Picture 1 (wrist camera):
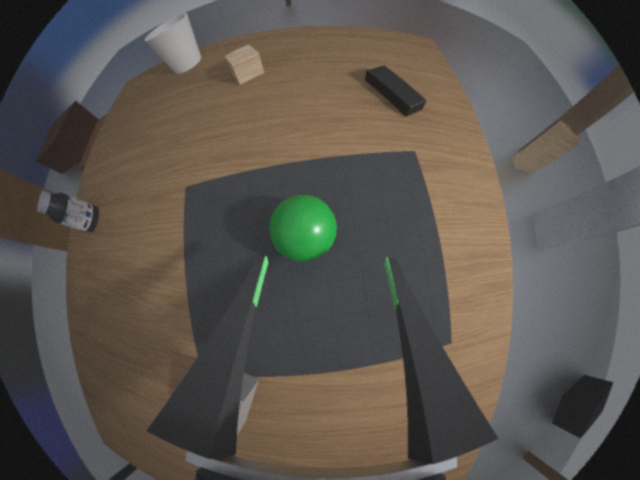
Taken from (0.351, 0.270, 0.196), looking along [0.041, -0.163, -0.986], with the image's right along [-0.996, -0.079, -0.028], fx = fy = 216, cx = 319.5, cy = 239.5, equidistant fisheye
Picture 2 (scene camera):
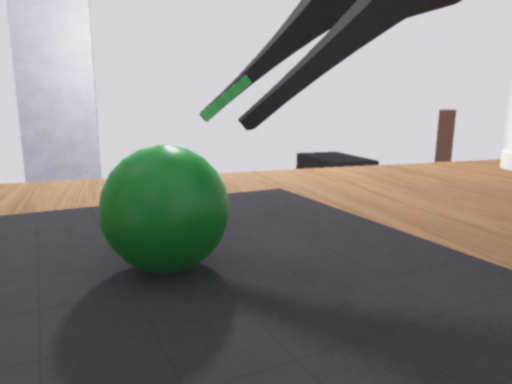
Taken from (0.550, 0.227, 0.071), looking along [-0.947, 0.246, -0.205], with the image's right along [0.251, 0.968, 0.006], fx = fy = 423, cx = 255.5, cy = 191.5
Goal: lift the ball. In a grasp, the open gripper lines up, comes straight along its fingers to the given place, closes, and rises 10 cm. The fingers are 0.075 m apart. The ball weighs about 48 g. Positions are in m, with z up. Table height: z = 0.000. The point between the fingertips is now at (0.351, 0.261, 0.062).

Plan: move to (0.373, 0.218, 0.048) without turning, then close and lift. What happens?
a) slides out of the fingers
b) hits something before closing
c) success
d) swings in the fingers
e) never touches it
a

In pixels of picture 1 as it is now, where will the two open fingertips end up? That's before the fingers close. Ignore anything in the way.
(251, 201) and (352, 201)
